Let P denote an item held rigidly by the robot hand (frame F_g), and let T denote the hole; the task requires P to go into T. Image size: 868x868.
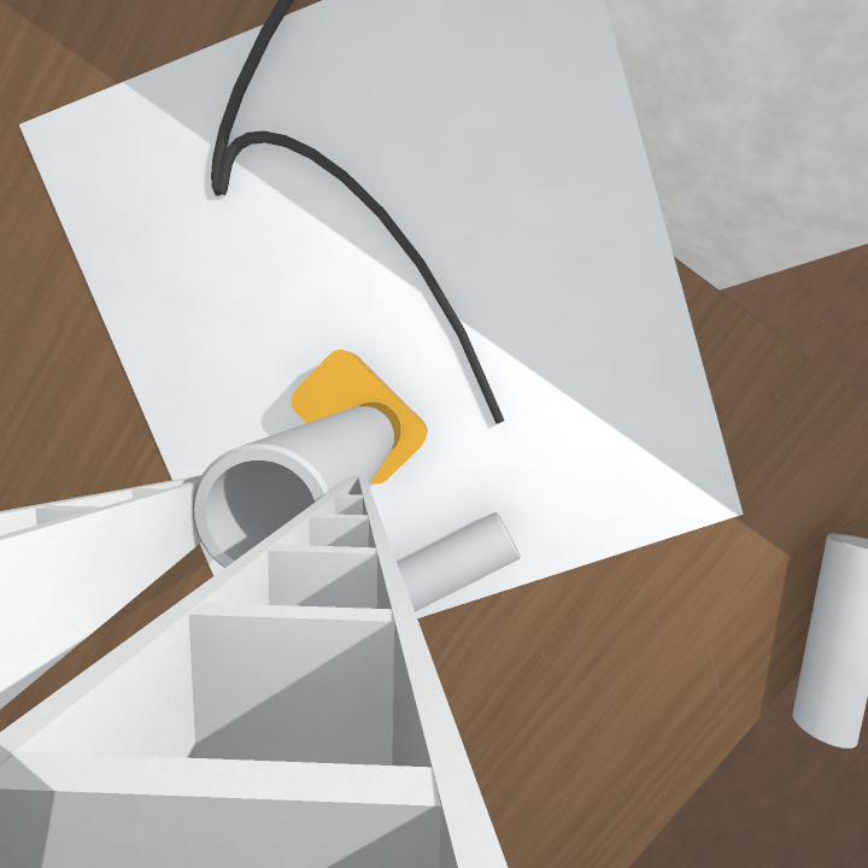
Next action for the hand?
It's lined up and straight, so push it straight in.

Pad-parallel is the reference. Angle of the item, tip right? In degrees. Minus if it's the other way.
0

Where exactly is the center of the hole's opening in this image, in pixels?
(373, 429)

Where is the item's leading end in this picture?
(363, 436)

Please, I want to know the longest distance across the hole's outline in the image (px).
56 px

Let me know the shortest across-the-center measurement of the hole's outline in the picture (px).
55 px

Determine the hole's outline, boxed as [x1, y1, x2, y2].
[345, 402, 400, 457]

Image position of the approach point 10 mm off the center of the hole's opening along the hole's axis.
(370, 431)

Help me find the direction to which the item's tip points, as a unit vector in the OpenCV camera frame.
[0.02, -0.13, 0.99]

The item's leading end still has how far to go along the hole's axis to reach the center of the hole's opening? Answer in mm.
Hard to tell from nearly end-on: probably 28 to 58 mm. A side view would settle it.

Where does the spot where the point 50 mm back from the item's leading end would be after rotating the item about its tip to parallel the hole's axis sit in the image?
(343, 451)

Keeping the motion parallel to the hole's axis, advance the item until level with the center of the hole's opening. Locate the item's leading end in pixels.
(373, 429)

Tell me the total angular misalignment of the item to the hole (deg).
0°
